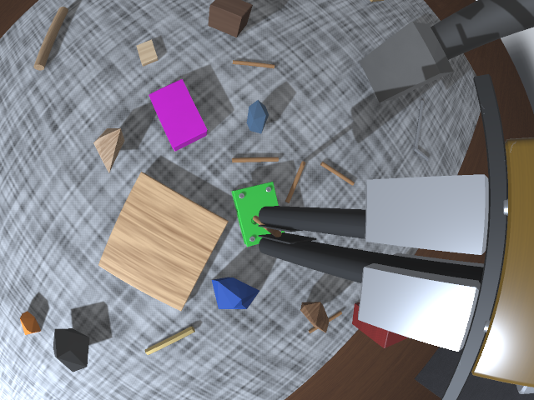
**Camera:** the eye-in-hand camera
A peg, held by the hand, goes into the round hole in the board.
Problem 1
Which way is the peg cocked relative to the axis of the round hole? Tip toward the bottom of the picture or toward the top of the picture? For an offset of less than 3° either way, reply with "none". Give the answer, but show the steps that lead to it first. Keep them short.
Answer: Tip at (255, 218)
30 mm back along its center line: (271, 229)
If it were straight, that would be at (265, 222)
The difference has a component of 7.4 px toward the bottom of the picture
At about 1.67 px/mm, that's 7.4 / 1.67 = 4.4 mm
Its tail end leans asin(4.4 / 30) = 8° that way, so its tip points toward the top of the picture
Answer: up
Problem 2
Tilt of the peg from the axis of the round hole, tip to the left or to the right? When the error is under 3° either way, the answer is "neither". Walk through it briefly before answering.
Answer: Tip at (255, 218)
30 mm back along its center line: (271, 229)
If it were straight, that would be at (265, 222)
The difference has a component of 5.6 px to the right
At about 1.63 px/mm, that's 5.6 / 1.63 = 3.4 mm
Its tail end leans asin(3.4 / 30) = 7° that way, so its tip points to the left
Answer: left
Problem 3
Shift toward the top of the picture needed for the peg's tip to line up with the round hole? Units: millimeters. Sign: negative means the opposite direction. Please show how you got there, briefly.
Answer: Tip at (255, 218), round hole at (254, 220)
Gap along the axis ≈ 20.8 mm
Pushed straight in, it lands at (250, 216)
Its miss has a component of 4.6 px toward the top of the picture
Scale that way ≈ 1.24 px/mm
Offset = 4.6 / 1.24 = 3.7 mm
Answer: -3.7
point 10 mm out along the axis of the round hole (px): (257, 221)
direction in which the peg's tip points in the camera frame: [-0.36, -0.15, 0.92]
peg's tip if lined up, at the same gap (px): (260, 223)
